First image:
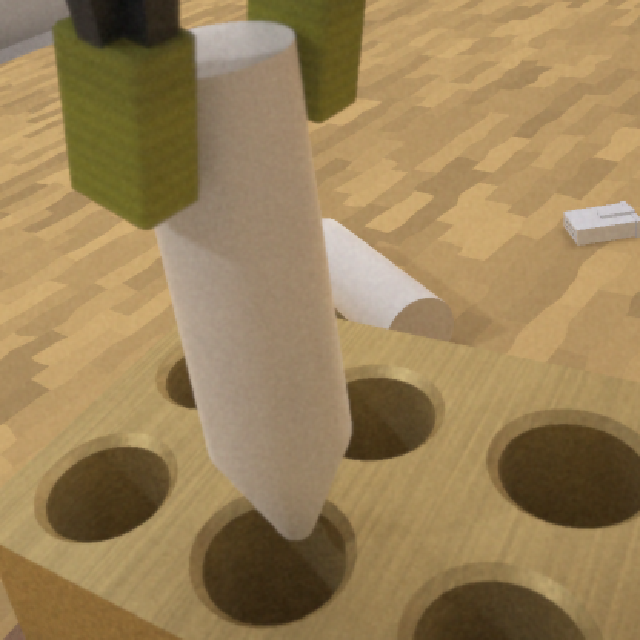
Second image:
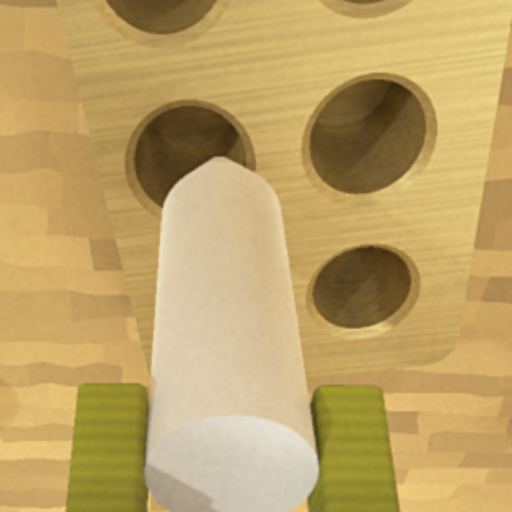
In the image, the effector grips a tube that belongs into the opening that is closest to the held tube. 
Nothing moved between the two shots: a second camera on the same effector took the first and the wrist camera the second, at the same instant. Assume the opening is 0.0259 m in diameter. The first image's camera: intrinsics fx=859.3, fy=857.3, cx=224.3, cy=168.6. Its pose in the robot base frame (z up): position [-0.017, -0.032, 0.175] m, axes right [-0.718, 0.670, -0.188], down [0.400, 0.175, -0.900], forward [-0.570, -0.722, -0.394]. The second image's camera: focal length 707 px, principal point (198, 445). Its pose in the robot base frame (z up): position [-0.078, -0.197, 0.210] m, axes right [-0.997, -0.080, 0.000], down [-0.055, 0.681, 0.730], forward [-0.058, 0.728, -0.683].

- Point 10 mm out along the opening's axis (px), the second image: (189, 188)
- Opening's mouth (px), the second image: (190, 167)
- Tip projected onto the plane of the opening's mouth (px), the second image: (219, 169)
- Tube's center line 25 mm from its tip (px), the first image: (275, 418)
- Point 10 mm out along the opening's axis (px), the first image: (262, 509)
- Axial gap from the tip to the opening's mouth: 0.2 mm
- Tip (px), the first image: (296, 526)
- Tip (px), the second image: (219, 169)
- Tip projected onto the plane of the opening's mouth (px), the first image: (296, 527)

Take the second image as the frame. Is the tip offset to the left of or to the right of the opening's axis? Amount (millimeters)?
Right, 6.7 mm

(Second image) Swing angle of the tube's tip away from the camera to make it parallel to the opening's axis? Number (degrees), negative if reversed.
1
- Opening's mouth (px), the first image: (271, 552)
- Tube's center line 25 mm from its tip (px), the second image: (221, 229)

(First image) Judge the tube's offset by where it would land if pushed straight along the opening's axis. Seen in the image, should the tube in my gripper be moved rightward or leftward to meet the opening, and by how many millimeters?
Leftward, 5.3 mm
